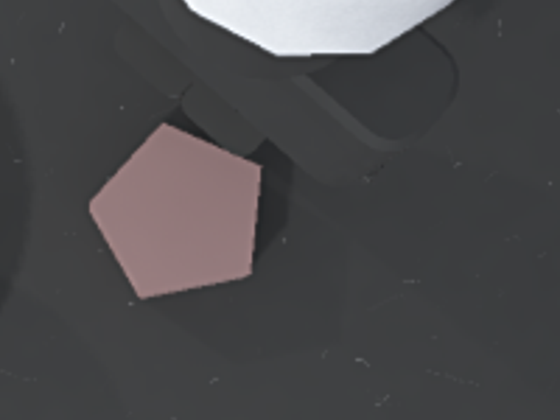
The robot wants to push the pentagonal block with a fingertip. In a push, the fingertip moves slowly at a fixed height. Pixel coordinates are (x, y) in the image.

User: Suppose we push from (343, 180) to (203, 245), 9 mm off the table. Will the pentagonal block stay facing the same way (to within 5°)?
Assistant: No.

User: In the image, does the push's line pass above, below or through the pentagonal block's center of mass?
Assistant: Below it

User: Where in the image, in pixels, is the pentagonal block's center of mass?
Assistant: (178, 215)

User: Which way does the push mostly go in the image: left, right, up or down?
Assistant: left
